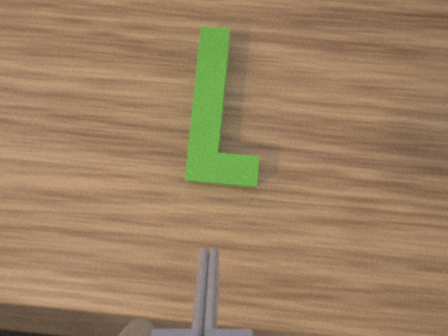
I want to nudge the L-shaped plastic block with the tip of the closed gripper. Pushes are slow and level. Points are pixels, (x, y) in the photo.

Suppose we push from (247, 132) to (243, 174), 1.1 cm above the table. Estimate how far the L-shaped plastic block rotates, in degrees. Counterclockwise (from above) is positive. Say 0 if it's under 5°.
-16
